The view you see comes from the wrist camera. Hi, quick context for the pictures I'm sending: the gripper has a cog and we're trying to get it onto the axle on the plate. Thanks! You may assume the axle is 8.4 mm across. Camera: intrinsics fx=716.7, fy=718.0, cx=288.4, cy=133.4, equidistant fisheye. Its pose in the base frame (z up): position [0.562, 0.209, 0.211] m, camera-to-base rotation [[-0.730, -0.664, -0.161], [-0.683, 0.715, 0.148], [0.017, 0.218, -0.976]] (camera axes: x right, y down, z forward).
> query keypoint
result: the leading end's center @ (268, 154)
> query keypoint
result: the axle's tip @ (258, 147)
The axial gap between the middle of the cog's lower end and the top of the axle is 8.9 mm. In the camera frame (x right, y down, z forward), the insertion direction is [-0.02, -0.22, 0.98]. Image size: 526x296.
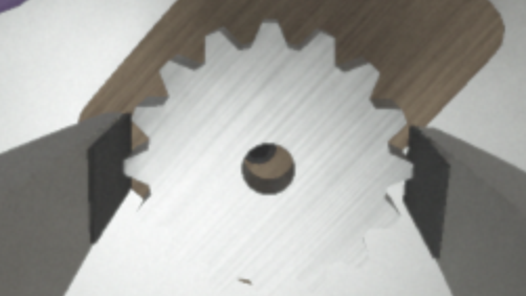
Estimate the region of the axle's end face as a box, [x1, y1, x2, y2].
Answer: [246, 136, 269, 158]

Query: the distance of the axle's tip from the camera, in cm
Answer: 15.9 cm

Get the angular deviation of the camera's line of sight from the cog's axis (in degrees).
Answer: 14°

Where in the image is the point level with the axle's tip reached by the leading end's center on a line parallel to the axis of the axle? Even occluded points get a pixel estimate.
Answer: (269, 144)

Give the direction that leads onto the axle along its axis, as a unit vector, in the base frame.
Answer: [0.00, 0.00, -1.00]

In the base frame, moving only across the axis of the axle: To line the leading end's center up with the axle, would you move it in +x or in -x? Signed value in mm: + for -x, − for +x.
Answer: -1.3

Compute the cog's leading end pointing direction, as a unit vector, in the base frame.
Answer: [0.00, 0.00, -1.00]

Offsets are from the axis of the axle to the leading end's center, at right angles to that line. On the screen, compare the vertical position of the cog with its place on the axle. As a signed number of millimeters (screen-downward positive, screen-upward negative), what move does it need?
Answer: +0.8 mm

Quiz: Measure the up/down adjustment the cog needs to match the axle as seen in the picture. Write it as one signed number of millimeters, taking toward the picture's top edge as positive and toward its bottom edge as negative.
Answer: -0.8 mm

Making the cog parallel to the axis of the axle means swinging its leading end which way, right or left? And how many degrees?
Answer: 0°
